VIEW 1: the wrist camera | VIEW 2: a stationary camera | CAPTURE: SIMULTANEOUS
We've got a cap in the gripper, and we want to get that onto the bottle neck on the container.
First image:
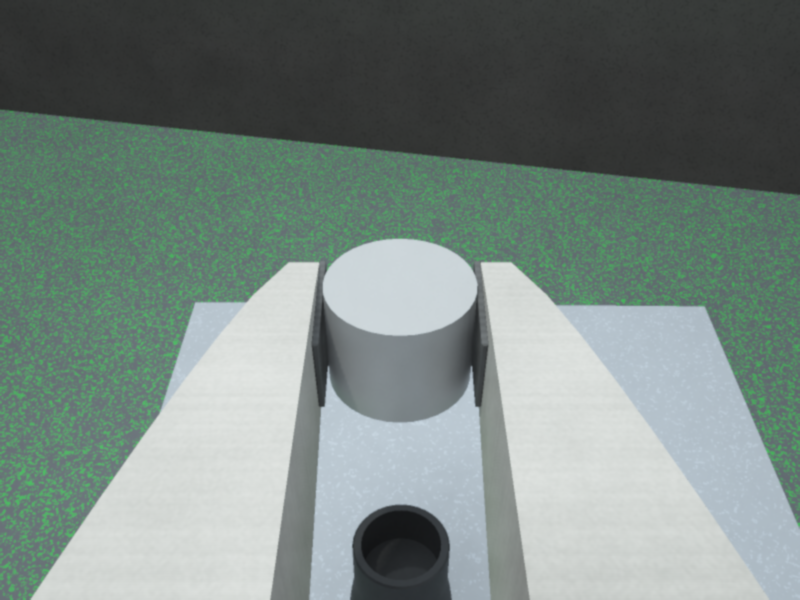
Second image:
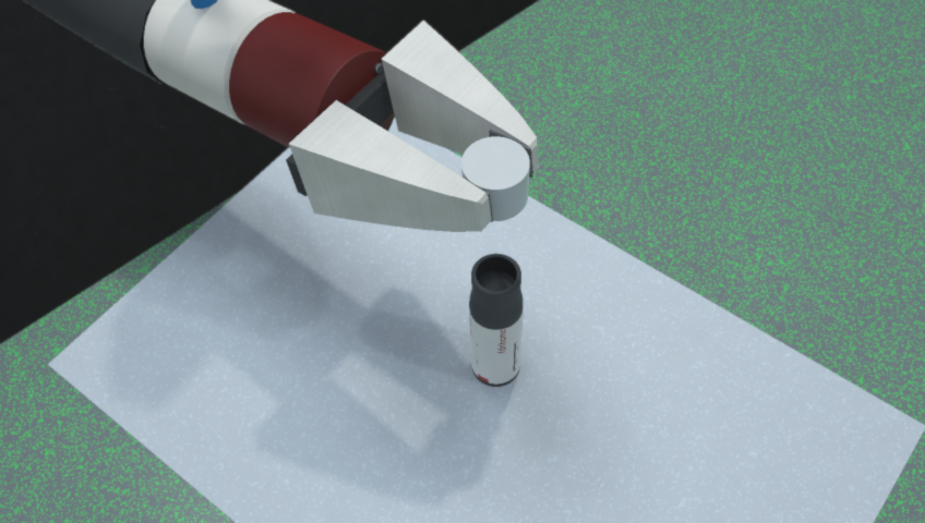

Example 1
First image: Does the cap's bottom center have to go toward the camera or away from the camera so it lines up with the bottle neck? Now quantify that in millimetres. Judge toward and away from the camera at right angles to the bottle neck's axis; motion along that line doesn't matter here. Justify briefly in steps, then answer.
The first image: bottom at [399, 370], bottle neck at [401, 543]
The second image: bottom at [495, 195], bottle neck at [496, 273]
Let g be the gap along the axis, d the offset away from the first image's camera, and s the offset to the right in the first image
s ≈ -0.3 mm
In the first image it looks 33.2 mm out along the axis: 0.55 g + 0.83 d = 33.2
In the second image it looks 33.8 mm out along the axis: 0.54 g - 0.49 d - 0.68 s = 33.8
Solving: g = 61.5 mm, d = -0.8 mm
Answer: away, 0.8 mm

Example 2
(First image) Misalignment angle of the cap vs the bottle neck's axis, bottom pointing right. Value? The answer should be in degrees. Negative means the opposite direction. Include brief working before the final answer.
Bottom at [399, 370]
20 mm back along its center line: [400, 292]
If it were straight, that would be at [400, 292]
The difference has a component of 0.0 px left
At about 5.43 px/mm, that's 0.0 / 5.43 = 0.0 mm
Its tail end leans asin(0.0 / 20) = 0° that way
Answer: 0

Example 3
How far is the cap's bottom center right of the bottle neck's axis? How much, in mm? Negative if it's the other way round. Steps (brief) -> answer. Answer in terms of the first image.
Bottom at [399, 370], bottle neck at [401, 543]
Gap along the axis ≈ 61.1 mm
Pushed straight on, it lands at [399, 546]
Its miss has a component of 1.2 px left
Scale that way ≈ 4.03 px/mm
Offset = 1.2 / 4.03 = 0.3 mm
Answer: -0.3
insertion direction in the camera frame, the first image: [0.00, 0.77, 0.64]
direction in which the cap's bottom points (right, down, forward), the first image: [0.00, 0.77, 0.64]
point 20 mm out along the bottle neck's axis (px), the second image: [496, 250]
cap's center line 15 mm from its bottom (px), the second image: [495, 173]
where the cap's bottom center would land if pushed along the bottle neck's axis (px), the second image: [495, 272]

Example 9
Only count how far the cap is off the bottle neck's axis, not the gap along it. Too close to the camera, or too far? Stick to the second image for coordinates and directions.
Too far.

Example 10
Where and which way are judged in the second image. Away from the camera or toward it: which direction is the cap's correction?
Toward the camera.
